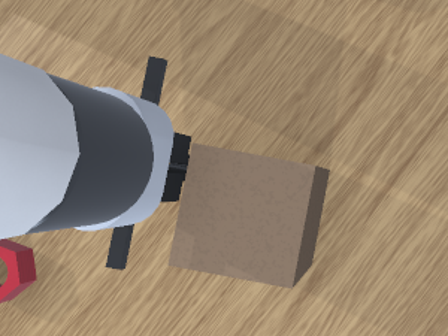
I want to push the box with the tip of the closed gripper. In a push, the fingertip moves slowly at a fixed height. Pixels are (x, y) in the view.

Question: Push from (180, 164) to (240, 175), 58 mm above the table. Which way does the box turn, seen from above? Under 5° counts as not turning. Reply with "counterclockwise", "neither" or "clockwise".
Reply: clockwise
